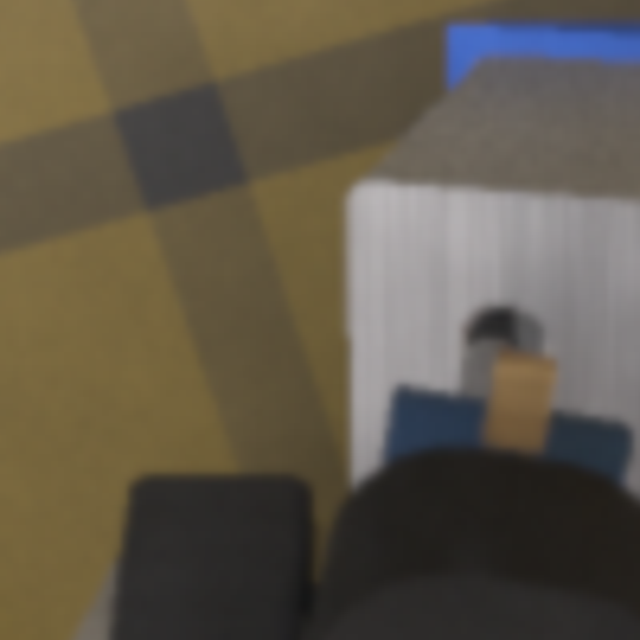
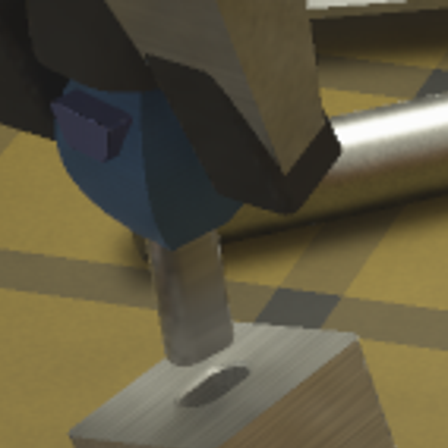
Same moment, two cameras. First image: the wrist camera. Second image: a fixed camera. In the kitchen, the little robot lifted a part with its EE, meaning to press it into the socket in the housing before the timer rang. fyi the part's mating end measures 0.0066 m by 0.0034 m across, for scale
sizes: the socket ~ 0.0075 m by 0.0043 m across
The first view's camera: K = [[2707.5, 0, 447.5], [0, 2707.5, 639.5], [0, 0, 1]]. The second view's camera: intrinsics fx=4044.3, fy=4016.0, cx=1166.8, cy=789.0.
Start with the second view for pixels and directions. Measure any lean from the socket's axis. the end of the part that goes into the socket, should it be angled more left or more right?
right
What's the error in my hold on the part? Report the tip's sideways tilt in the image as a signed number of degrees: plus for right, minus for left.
-9°
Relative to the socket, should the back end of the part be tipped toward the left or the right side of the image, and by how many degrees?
Toward the left side, 9 degrees
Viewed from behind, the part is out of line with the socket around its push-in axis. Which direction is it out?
Clockwise
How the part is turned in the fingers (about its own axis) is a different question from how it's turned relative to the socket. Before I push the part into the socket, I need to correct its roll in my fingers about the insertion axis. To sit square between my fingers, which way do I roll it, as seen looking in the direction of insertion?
Counterclockwise
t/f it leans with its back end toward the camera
true
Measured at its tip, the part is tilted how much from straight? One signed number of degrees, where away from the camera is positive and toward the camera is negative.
+10°
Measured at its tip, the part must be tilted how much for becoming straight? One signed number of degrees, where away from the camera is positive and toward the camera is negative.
-10°
